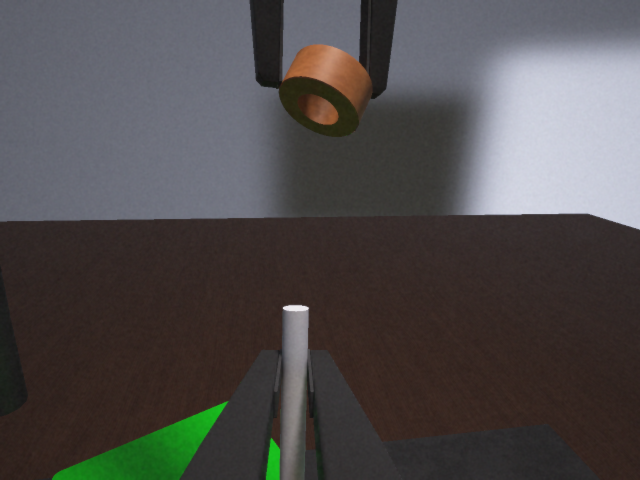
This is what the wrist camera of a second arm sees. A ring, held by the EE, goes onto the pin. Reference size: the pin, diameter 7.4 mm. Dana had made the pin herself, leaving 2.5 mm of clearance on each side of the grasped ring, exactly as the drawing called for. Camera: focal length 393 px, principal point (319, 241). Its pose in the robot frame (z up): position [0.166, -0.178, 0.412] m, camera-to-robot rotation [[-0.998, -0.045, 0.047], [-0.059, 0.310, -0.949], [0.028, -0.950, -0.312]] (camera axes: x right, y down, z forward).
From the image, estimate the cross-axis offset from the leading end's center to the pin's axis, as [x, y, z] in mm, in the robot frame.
[4.7, 1.9, 0.4]
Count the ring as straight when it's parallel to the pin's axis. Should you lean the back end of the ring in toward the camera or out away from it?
toward
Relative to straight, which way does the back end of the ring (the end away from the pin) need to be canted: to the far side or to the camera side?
Camera side
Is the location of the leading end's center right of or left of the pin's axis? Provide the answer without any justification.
Right
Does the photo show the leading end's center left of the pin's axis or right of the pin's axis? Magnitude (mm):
Right, 4.9 mm
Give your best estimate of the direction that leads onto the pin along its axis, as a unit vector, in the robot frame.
[-0.02, 0.25, -0.97]
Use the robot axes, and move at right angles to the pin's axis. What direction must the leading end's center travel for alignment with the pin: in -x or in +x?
+x
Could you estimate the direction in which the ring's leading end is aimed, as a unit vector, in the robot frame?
[0.33, 0.55, -0.77]
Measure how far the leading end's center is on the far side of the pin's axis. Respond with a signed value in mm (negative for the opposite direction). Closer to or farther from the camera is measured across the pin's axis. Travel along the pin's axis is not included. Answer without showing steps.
1.6
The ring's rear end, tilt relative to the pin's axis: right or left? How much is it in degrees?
Right, 22°
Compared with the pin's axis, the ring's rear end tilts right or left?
Right
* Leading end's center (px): (317, 110)
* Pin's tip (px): (295, 308)
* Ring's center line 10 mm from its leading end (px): (331, 82)
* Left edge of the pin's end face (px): (282, 307)
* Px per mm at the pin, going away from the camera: 0.8
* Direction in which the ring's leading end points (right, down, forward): [-0.38, 0.88, -0.27]
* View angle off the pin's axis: 77°
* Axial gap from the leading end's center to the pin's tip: 55.9 mm
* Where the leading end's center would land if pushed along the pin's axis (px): (312, 307)
